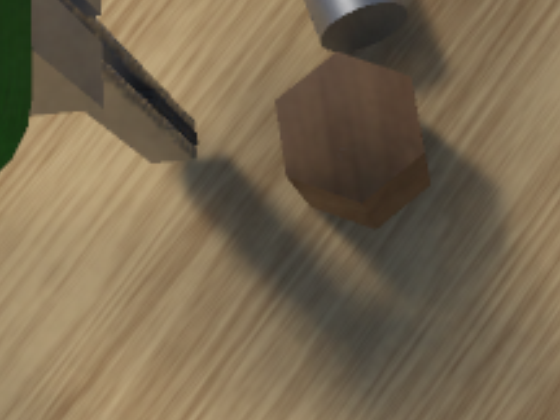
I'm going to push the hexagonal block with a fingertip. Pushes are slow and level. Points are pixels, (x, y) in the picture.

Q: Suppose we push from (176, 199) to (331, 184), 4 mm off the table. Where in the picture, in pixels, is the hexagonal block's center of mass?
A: (357, 145)

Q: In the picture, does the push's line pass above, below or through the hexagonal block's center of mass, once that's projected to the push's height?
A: Below it

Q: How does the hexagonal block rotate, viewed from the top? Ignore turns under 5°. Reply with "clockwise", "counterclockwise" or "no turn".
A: counterclockwise
